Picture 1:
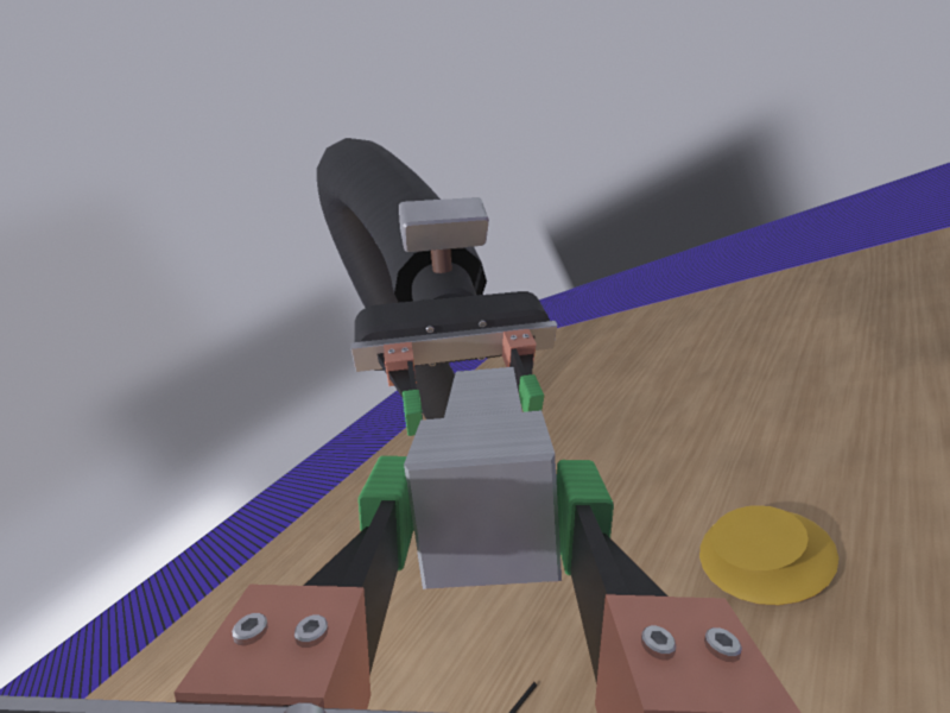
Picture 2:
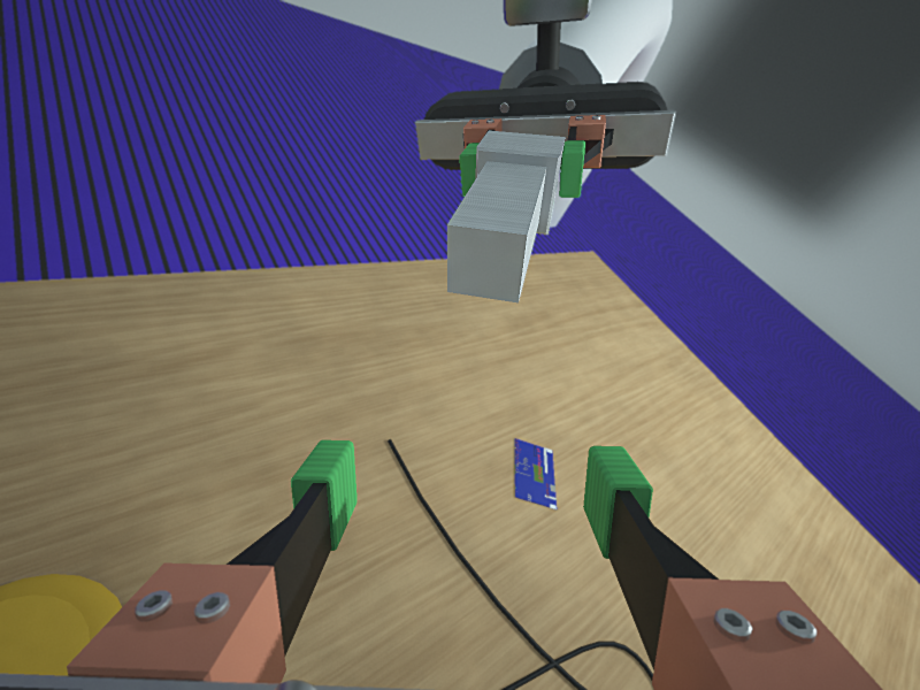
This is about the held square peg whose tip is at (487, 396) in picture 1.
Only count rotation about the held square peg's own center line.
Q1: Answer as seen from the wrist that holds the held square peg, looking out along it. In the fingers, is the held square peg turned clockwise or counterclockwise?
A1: counterclockwise

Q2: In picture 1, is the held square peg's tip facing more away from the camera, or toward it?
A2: away

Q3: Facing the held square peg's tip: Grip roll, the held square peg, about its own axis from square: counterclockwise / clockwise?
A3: clockwise

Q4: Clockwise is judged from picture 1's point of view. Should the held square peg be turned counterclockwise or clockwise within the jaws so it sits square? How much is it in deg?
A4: 6.0° clockwise
